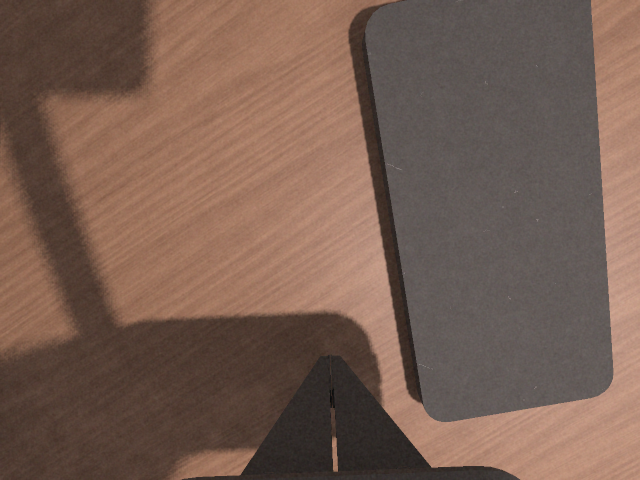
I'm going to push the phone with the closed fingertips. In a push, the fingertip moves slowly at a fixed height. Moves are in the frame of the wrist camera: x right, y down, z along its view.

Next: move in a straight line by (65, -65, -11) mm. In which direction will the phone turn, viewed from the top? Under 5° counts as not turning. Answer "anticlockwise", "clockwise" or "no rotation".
no rotation

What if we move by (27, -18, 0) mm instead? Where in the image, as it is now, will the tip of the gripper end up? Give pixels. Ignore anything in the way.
(397, 320)

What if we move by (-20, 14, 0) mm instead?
(280, 398)
